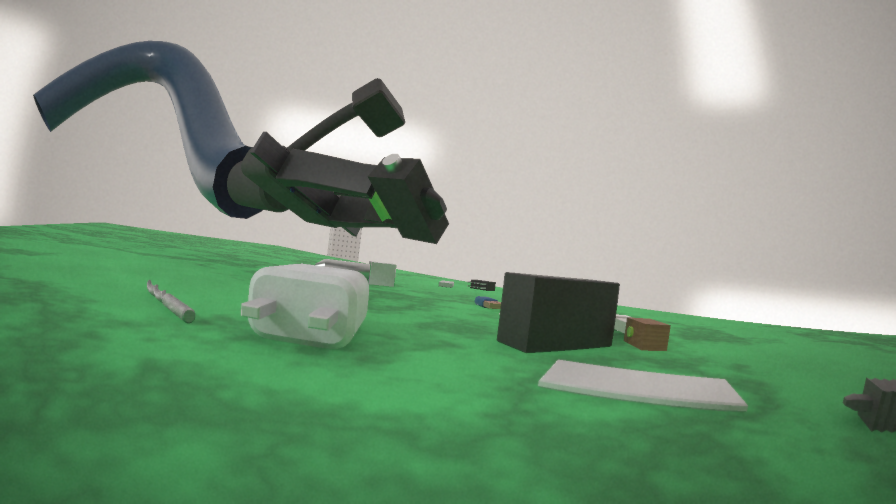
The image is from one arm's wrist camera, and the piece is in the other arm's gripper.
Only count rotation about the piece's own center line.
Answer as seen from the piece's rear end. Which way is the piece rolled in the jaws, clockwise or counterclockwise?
counterclockwise
